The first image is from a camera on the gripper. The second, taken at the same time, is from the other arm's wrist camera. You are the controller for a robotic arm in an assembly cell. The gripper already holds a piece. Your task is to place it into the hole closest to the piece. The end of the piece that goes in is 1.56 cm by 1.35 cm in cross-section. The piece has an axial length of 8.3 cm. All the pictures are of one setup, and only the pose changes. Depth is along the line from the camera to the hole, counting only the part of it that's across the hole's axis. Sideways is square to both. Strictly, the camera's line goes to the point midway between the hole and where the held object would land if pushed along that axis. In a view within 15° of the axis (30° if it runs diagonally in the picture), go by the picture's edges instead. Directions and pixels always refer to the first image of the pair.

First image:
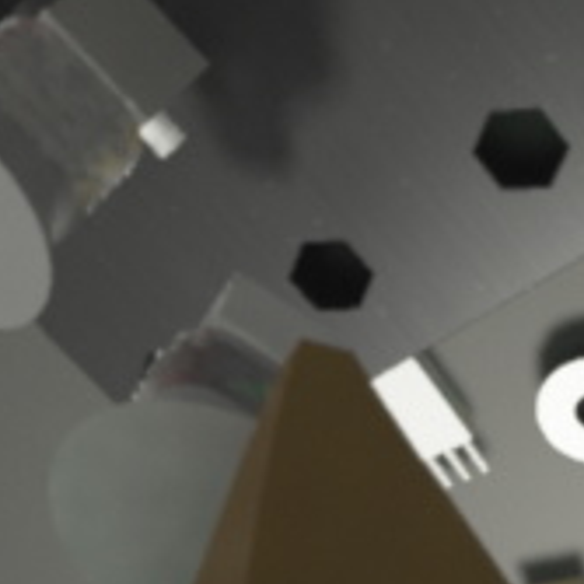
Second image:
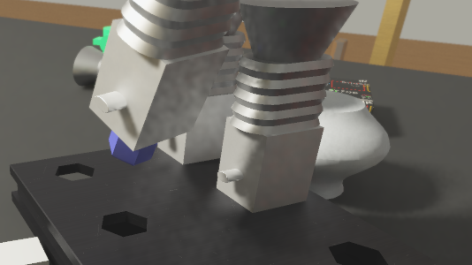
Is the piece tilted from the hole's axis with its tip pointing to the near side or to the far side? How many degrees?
Far side, 21°
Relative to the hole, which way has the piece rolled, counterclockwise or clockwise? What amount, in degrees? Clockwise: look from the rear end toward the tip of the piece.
Counterclockwise, 16°
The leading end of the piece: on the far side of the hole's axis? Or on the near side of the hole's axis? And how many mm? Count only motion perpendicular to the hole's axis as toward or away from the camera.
Far side, 3.1 mm
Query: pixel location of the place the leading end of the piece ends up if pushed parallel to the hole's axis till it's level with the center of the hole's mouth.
(304,277)
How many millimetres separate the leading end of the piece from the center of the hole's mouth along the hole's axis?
25.0 mm

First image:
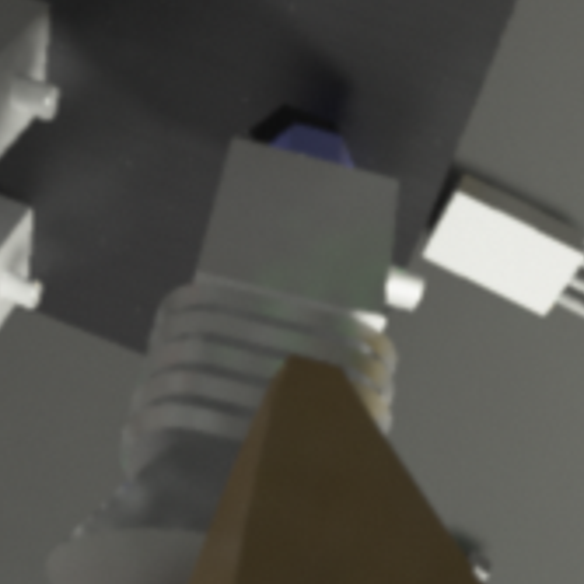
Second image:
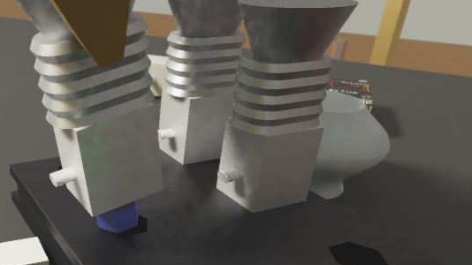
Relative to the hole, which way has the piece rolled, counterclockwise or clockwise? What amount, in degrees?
0°
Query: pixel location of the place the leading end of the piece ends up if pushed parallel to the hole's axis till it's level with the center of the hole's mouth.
(312,155)
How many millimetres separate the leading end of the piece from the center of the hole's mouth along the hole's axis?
1.6 mm

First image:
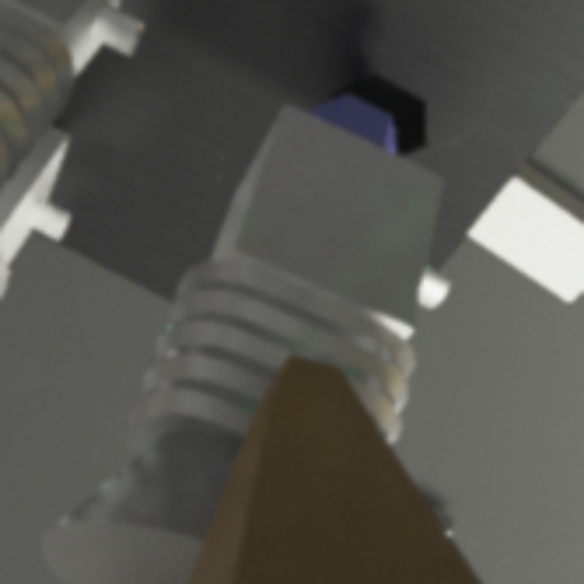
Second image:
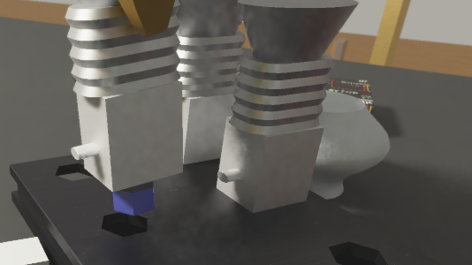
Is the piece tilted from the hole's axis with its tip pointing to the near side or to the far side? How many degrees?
Near side, 4°
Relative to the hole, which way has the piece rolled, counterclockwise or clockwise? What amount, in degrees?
0°
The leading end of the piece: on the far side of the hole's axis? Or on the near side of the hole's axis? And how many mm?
Near side, 0.6 mm
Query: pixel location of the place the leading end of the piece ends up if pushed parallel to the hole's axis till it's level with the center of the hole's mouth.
(361,109)
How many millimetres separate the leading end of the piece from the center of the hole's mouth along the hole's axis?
6.5 mm

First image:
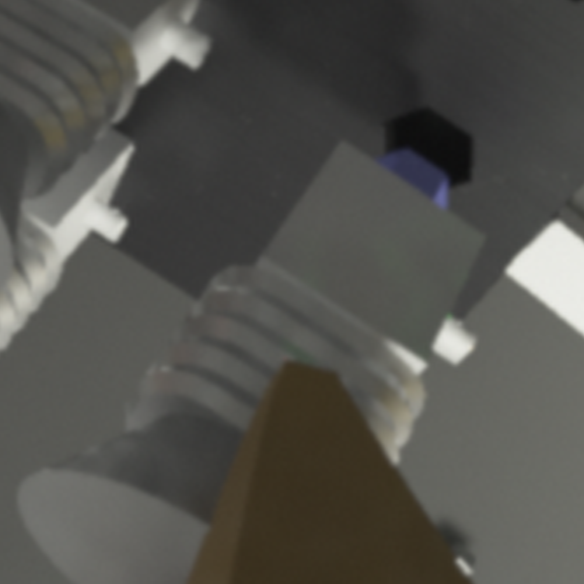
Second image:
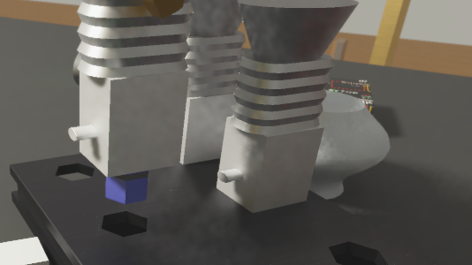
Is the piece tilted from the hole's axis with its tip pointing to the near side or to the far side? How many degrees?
0°
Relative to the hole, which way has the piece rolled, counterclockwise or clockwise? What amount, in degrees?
0°
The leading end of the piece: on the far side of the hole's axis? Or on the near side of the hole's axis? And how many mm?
0.0 mm
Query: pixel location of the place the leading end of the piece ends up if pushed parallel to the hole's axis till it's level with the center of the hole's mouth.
(428,151)
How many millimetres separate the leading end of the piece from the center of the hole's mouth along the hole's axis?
11.5 mm
